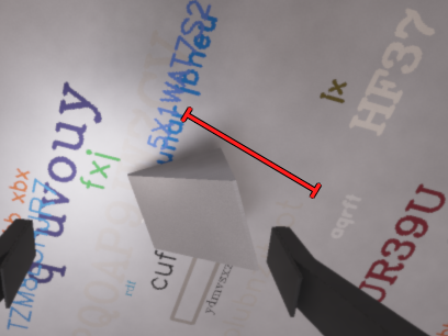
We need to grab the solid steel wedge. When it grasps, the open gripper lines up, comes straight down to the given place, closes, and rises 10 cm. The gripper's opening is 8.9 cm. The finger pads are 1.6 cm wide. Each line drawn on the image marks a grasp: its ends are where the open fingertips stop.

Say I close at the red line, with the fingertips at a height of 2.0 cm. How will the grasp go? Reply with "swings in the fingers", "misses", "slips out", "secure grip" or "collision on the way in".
misses
